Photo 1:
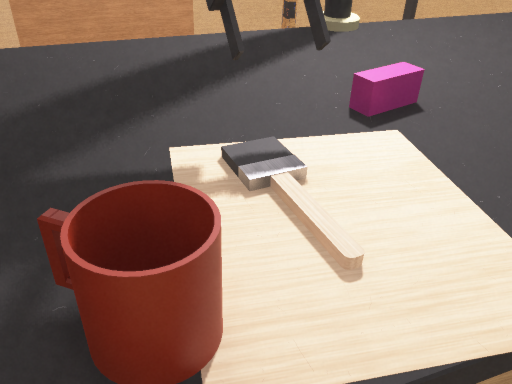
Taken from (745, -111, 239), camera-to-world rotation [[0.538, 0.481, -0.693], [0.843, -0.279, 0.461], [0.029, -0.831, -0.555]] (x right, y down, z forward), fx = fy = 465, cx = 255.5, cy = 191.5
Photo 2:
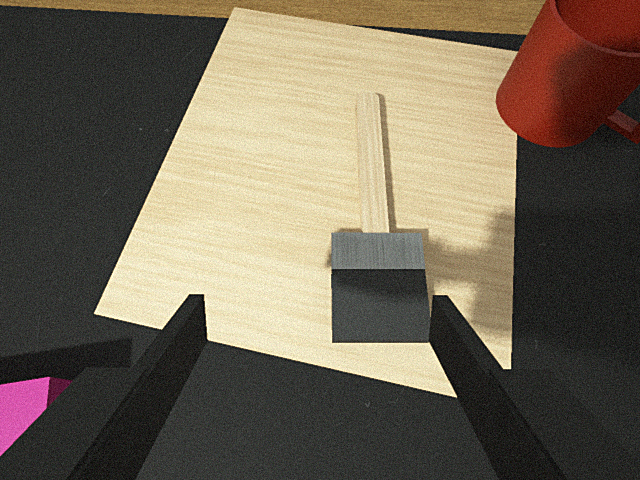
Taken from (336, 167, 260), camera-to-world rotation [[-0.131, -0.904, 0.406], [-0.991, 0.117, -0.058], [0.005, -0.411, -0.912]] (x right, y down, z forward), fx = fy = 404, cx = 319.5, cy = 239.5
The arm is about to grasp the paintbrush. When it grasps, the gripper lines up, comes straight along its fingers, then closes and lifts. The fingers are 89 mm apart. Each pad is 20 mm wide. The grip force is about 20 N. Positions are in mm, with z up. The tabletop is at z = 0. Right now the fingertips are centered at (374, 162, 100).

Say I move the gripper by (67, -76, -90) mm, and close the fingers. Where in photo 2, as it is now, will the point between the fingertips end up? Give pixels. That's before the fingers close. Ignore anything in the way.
(416, 236)

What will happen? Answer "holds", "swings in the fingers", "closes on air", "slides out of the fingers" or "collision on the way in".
collision on the way in

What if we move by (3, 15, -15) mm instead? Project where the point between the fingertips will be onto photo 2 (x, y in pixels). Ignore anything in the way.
(283, 323)

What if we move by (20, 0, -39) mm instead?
(313, 296)

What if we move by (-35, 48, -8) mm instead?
(203, 431)

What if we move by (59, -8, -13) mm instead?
(318, 202)
